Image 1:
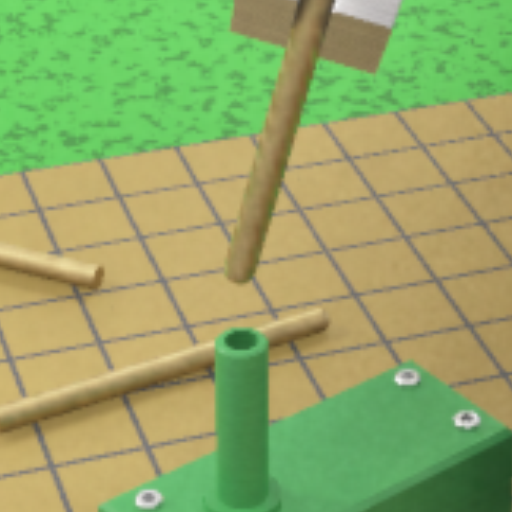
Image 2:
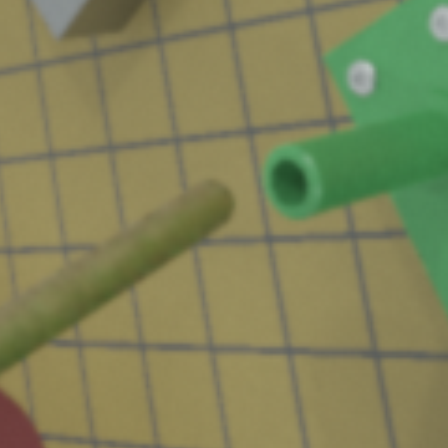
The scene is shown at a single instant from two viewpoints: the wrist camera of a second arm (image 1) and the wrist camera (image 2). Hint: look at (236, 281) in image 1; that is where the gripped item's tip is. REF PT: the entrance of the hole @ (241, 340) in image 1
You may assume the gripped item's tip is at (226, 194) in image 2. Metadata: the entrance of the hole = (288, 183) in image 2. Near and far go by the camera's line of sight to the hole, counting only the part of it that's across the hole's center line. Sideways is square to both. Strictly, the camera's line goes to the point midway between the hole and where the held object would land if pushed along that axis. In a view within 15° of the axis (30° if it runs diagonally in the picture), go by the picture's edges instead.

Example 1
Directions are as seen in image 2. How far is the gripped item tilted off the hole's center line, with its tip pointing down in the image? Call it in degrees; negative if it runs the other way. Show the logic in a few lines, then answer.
Tip at (226, 194)
20 mm back along its center line: (73, 292)
If it were straight, that would be at (70, 237)
The difference has a component of 54.6 px down in the image
At about 12.13 px/mm, that's 54.6 / 12.13 = 4.5 mm
Its back end leans asin(4.5 / 20) = 13° that way, so its tip points up in the image
=> -13

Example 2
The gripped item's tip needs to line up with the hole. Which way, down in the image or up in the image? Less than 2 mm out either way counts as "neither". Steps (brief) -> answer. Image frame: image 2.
Tip at (226, 194), hole at (288, 183)
Gap along the axis ≈ 9.8 mm
Pushed straight in, it lands at (290, 176)
Its miss has a component of 5.7 px up in the image
Scale that way ≈ 10.19 px/mm
Offset = 5.7 / 10.19 = 0.6 mm
=> neither

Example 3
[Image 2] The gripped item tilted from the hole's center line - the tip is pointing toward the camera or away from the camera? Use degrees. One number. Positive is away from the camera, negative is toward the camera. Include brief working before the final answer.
If it were straight, the gripped item would be seen about 44° from end-on
It's seen about 51° from end-on
Its back end leans 51 - 44 = 7° away from the camera, so its tip points toward the camera
=> -7
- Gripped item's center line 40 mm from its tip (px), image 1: (307, 33)
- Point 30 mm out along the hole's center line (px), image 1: (240, 155)
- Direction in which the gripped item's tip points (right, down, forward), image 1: [-0.26, 0.89, 0.37]
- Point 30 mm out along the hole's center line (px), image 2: (67, 245)
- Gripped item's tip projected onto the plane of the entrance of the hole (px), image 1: (236, 339)
